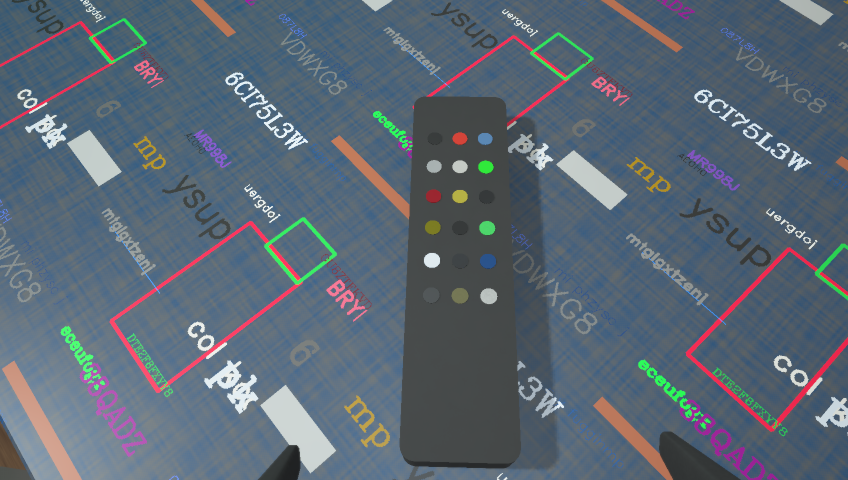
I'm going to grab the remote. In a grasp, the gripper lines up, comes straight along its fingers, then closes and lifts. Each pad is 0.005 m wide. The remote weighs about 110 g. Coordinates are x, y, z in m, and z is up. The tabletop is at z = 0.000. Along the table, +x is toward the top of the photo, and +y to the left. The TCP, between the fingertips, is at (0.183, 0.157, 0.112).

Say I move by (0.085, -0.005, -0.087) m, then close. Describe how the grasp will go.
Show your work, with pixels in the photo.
Open fingertips: (373, 265) and (565, 258)
Their height above the table: 0.025 m
Way in: clear.
Between the pads: nothing. They close 0.006 m short of it.
Answer: The fingers miss it, and close on air.
